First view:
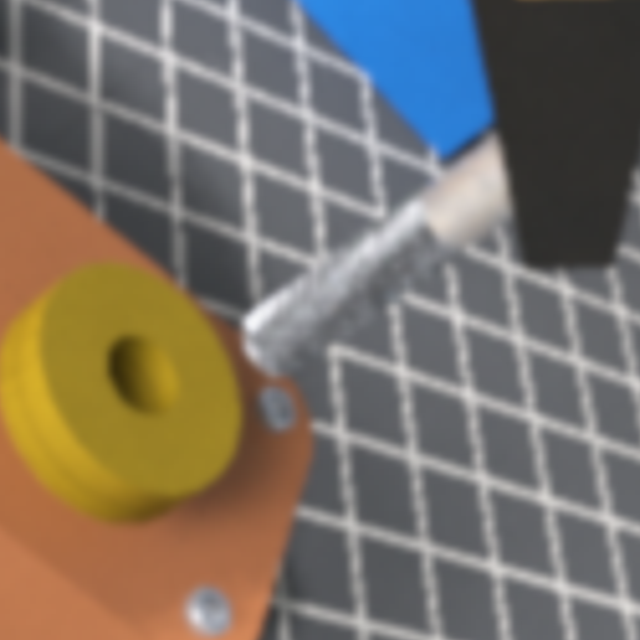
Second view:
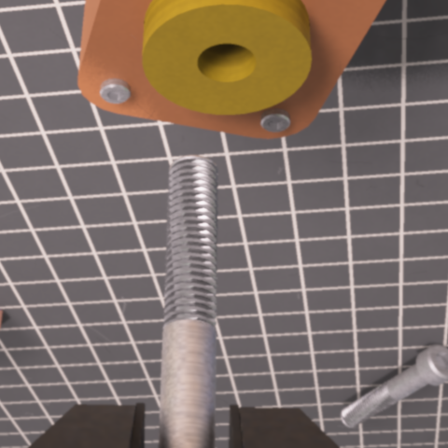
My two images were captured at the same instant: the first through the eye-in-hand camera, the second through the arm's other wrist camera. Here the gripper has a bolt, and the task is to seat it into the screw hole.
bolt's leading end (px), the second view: (193, 168)
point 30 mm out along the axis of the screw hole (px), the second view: (227, 270)
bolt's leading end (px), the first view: (270, 345)
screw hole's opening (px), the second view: (226, 63)
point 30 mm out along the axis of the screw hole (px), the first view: (372, 201)
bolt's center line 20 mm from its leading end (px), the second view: (190, 317)

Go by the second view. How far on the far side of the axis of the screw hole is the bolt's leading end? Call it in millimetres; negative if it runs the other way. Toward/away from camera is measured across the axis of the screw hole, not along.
2.3
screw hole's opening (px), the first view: (142, 374)
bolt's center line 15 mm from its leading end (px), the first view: (391, 257)
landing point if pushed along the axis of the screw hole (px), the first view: (160, 425)
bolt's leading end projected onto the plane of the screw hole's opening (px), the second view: (195, 74)

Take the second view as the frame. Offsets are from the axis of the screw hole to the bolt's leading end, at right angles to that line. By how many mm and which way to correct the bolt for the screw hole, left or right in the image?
4.0 mm right

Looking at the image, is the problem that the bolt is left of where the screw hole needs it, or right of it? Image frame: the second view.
It's left of it.
